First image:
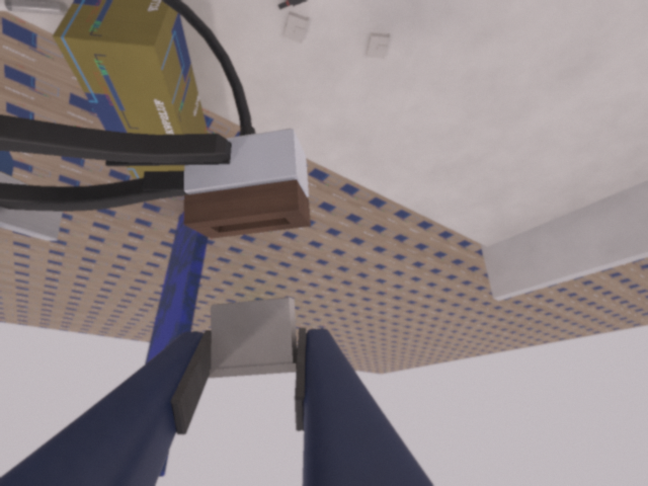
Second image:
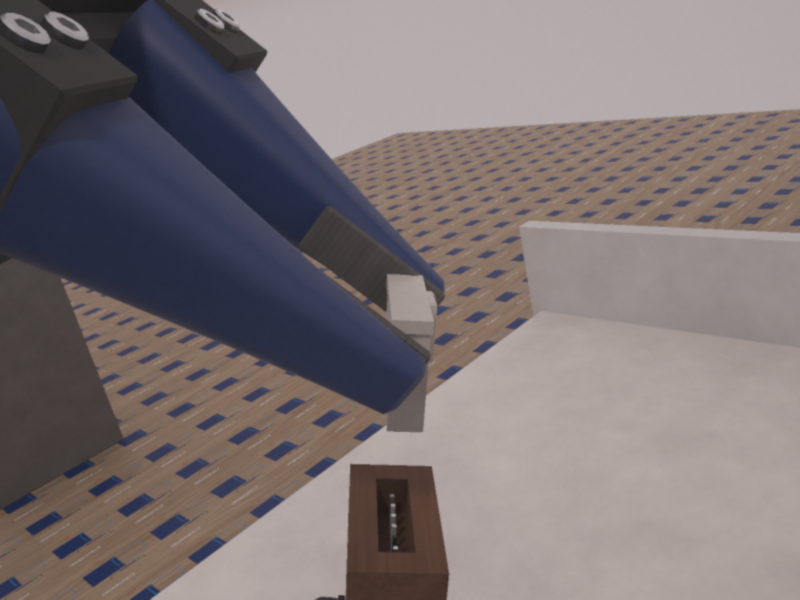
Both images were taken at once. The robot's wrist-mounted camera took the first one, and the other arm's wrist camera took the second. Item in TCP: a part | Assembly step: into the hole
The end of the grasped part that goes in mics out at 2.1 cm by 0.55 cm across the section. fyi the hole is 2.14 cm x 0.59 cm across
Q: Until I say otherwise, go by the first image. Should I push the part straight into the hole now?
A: Yes. It's lined up and straight, so slide it straight in.

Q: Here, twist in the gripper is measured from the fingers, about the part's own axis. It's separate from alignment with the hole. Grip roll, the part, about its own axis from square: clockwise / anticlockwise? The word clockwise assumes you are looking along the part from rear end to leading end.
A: Anticlockwise
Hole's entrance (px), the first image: (250, 225)
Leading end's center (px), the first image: (252, 301)
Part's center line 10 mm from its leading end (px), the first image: (254, 340)
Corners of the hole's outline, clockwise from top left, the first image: (209, 227), (285, 217), (290, 223), (218, 232)
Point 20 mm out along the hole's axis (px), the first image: (252, 297)
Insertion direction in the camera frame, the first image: [-0.08, -0.97, 0.24]
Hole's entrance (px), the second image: (394, 512)
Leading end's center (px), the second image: (401, 401)
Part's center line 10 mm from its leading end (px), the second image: (405, 344)
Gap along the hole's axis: 21 mm
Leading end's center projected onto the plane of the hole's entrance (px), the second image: (394, 512)
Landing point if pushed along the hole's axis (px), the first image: (250, 225)
